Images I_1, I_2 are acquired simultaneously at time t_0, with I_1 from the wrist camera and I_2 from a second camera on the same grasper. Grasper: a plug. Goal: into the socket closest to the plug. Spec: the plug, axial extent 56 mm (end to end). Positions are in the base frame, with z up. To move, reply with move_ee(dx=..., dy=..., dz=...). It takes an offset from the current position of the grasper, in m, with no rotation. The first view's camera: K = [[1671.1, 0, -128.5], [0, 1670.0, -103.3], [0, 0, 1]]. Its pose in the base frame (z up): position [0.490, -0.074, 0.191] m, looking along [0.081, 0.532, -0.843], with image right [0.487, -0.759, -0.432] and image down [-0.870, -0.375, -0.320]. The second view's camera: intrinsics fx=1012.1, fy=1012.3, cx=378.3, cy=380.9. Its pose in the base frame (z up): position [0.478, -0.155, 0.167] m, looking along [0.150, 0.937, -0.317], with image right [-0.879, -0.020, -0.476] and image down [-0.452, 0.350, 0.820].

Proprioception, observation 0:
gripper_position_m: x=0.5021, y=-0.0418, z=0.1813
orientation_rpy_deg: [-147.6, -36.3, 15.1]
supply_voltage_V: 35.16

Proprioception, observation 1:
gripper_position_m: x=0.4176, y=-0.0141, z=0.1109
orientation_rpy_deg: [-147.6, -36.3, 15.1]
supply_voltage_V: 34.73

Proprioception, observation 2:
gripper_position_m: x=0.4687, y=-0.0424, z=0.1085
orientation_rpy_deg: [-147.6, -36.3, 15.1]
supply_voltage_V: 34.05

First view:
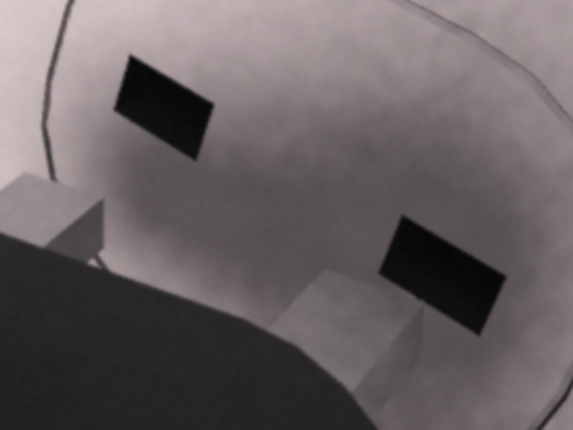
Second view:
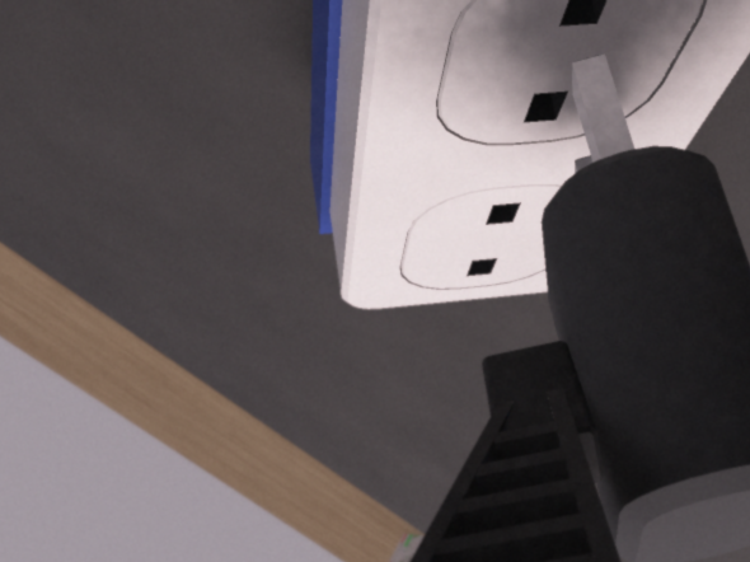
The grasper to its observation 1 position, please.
move_ee(dx=-0.0511, dy=0.0283, dz=0.0024)
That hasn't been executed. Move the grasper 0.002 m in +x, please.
move_ee(dx=0.0020, dy=0.0000, dz=0.0000)
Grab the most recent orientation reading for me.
[-147.6, -36.3, 15.1]
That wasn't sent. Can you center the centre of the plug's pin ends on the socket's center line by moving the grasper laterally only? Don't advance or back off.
move_ee(dx=0.0011, dy=-0.0004, dz=0.0008)
